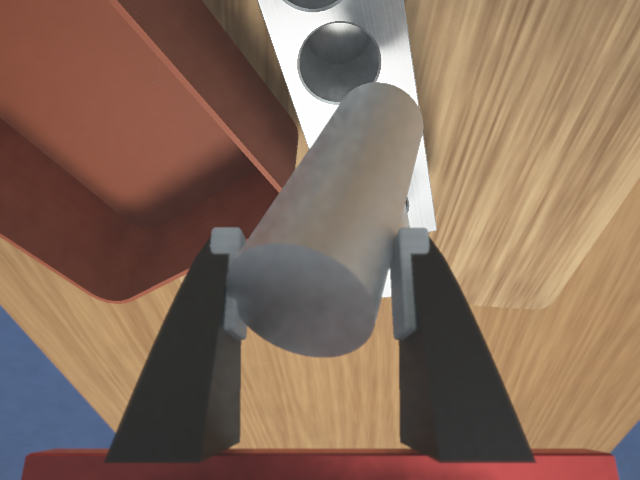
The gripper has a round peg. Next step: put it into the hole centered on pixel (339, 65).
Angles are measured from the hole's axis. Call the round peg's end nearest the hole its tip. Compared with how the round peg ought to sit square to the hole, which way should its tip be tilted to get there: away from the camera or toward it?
Toward it

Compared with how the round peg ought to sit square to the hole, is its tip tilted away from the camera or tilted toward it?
Away from the camera

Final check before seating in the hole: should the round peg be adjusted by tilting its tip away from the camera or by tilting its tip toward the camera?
It should be adjusted by tilting its tip 7° toward the camera.

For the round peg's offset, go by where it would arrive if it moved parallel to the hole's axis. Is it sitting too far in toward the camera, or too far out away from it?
Too far out away from it

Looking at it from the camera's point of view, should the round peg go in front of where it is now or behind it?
front

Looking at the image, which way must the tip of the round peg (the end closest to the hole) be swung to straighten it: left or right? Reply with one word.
left

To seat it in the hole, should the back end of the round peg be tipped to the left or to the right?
right

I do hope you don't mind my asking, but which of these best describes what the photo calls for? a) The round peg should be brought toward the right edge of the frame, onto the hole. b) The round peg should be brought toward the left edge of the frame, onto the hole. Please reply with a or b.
b

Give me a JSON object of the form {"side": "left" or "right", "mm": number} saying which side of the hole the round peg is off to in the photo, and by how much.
{"side": "right", "mm": 12}

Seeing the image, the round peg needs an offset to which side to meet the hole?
The left
